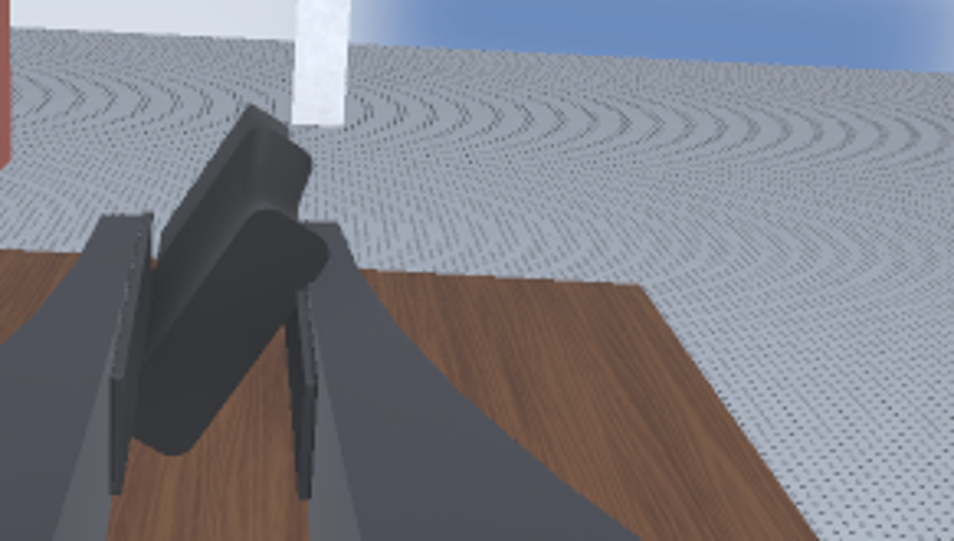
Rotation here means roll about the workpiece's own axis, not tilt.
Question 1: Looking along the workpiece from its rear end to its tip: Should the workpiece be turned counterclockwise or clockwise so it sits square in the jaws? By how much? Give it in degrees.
counterclockwise, 31°
